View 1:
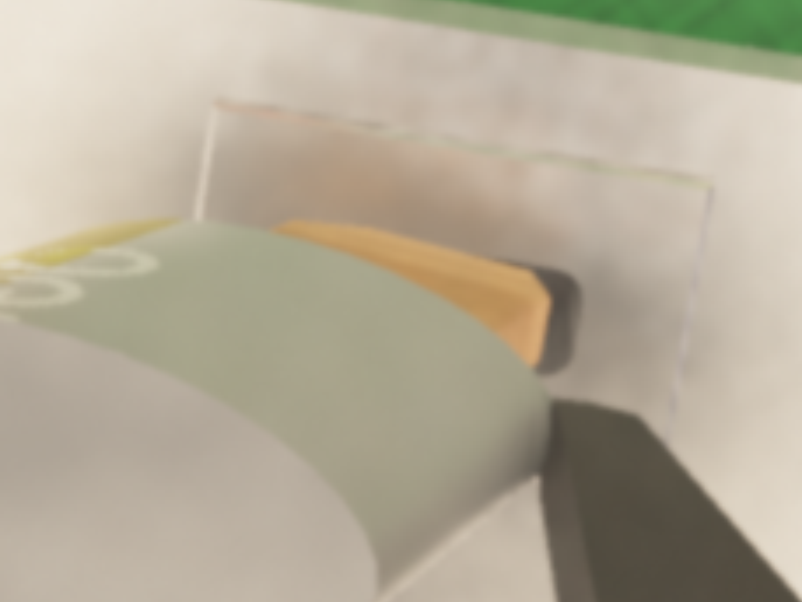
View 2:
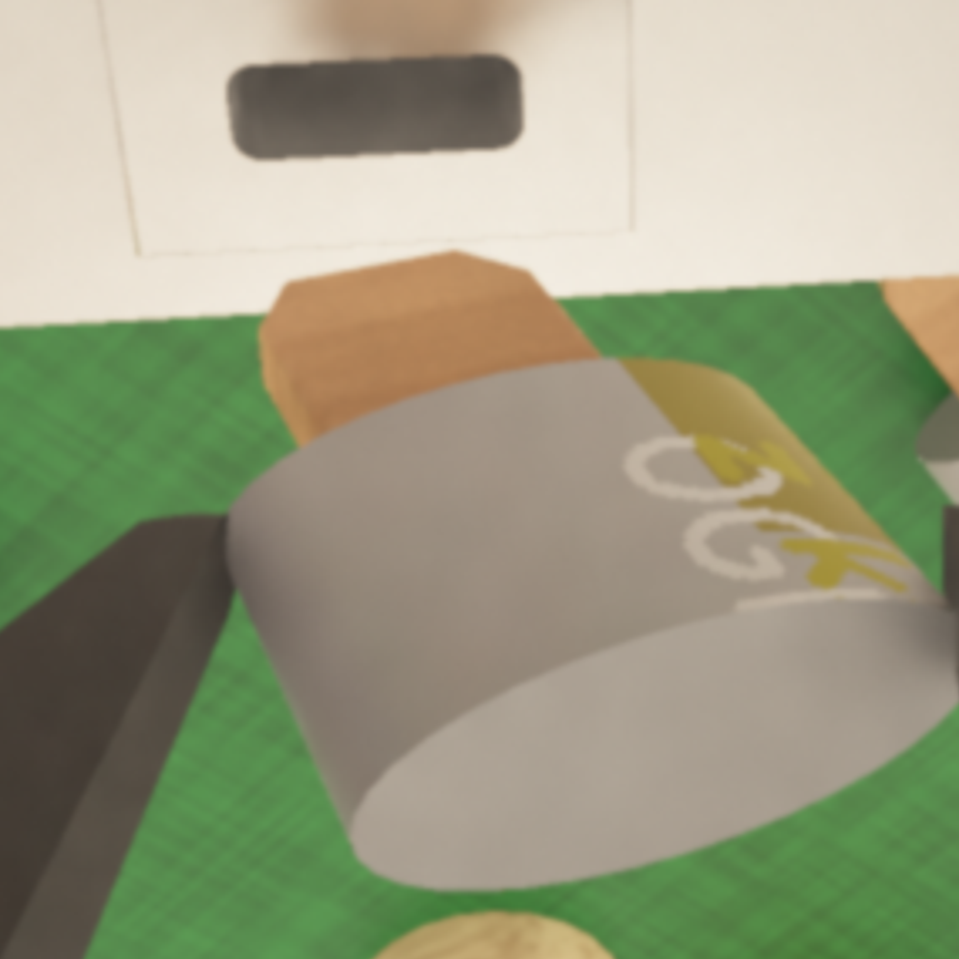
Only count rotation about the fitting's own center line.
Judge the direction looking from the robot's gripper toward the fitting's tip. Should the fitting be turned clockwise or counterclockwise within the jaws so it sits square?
counterclockwise
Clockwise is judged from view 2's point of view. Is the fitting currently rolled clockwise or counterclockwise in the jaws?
clockwise
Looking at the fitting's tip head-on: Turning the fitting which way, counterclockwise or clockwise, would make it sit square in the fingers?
clockwise
